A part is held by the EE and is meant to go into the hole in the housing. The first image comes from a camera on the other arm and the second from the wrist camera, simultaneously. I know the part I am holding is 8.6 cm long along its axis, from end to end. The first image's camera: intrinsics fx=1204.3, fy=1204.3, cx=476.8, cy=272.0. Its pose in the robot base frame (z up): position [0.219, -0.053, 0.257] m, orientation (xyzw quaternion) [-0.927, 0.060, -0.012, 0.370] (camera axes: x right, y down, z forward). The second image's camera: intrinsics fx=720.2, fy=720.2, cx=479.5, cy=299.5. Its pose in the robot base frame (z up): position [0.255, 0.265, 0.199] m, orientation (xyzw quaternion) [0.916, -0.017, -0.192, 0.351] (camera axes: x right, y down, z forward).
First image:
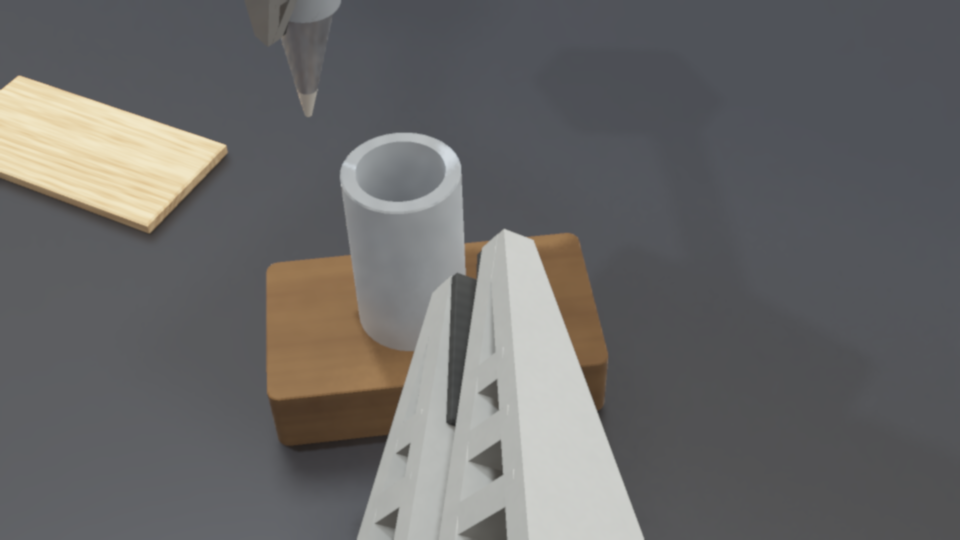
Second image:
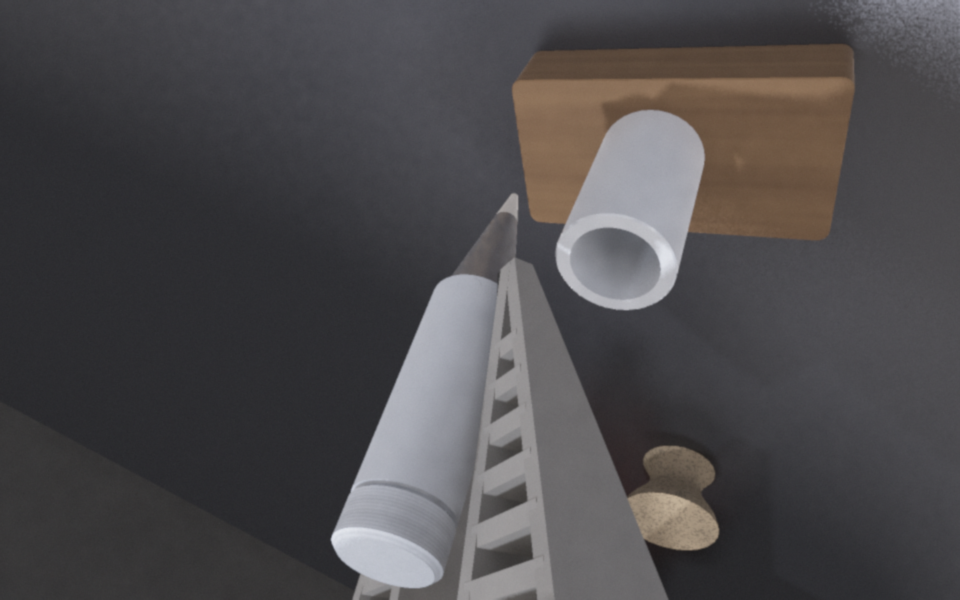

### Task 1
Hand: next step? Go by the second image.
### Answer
Tilt the part's rear end 6° to the left, pivoting on its leading end. Move the part 27.0 mm to the right and 9.6 mm away from the viewer. Then push it straight in.

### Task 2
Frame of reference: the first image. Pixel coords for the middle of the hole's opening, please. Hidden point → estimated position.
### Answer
[400, 170]

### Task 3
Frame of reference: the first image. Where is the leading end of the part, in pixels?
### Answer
[308, 114]

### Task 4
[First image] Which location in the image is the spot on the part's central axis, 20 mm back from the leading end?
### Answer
[305, 49]

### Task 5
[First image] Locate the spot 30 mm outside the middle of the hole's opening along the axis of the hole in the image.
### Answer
[391, 67]

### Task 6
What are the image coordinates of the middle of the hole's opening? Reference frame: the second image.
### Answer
[614, 265]

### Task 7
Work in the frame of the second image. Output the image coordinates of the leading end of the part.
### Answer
[514, 196]

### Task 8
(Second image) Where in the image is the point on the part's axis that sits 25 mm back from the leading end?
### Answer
[487, 273]

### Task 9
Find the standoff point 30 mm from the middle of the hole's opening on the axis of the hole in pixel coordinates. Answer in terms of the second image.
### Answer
[583, 355]

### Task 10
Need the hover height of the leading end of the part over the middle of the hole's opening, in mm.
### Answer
3.4 mm

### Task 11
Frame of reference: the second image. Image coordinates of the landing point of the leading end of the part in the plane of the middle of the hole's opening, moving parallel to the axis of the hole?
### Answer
[519, 188]

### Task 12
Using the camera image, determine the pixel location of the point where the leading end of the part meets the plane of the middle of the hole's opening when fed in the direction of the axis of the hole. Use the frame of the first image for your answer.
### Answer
[310, 125]
